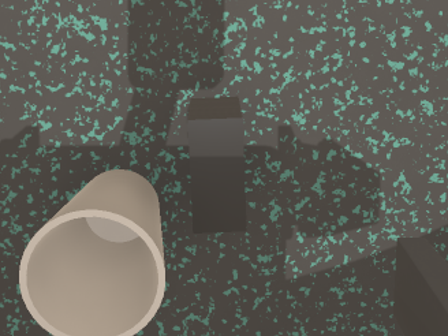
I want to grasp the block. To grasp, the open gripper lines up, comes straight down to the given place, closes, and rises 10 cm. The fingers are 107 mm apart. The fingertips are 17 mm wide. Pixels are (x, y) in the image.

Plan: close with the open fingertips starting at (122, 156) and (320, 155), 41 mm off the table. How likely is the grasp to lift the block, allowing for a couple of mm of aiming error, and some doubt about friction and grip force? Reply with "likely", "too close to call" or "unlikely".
likely
